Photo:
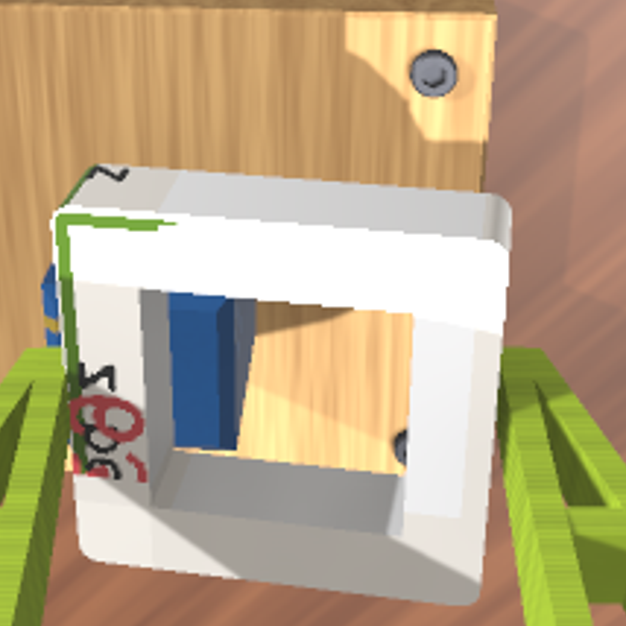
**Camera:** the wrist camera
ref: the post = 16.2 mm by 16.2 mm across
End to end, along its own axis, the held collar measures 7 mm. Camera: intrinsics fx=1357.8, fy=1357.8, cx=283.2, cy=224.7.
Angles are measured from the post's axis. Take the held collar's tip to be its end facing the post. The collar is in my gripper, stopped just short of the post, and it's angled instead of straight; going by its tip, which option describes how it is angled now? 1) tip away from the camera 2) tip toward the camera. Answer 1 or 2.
2
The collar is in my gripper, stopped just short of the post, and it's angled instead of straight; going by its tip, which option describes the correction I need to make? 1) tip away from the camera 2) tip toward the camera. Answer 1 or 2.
1
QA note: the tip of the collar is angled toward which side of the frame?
Right
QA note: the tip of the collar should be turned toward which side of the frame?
Left
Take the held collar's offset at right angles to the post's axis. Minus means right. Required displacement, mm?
11.6 mm
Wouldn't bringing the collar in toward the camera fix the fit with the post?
No
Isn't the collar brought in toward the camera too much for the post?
Yes
